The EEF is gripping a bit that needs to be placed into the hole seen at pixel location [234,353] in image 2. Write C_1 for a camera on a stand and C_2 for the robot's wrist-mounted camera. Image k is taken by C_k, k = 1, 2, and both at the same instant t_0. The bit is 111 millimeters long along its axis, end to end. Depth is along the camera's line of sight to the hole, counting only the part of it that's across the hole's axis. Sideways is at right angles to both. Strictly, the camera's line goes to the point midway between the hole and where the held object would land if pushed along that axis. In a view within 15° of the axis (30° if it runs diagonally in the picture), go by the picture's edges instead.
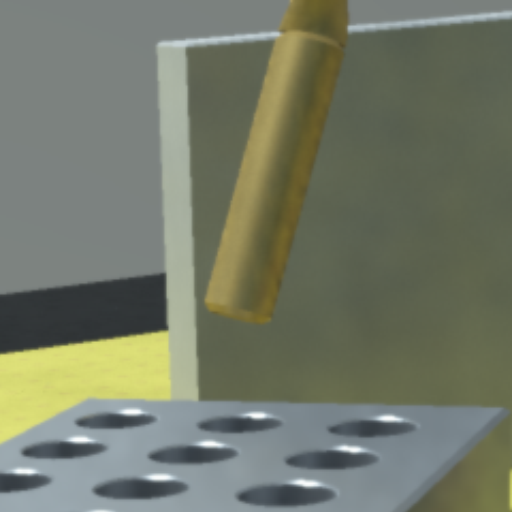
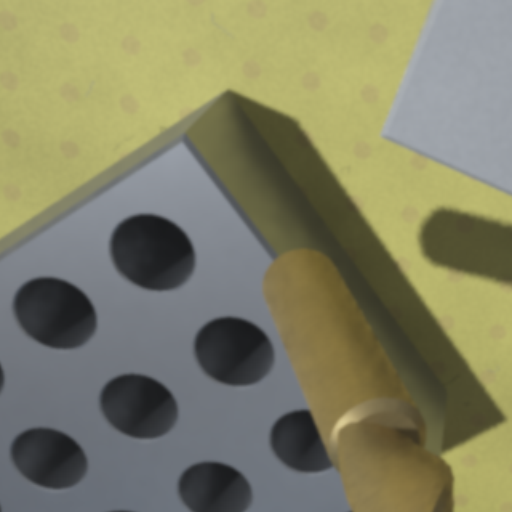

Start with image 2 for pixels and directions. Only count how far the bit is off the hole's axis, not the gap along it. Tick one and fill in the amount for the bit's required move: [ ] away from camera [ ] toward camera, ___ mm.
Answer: Away from camera, 25.6 mm

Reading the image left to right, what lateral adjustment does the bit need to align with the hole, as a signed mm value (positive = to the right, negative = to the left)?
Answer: -4.8 mm

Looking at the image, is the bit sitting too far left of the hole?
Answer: No

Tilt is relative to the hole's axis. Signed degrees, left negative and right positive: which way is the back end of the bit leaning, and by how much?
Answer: +19°

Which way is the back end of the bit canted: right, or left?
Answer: It's canted right.

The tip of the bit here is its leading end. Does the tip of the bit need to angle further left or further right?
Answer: Further right
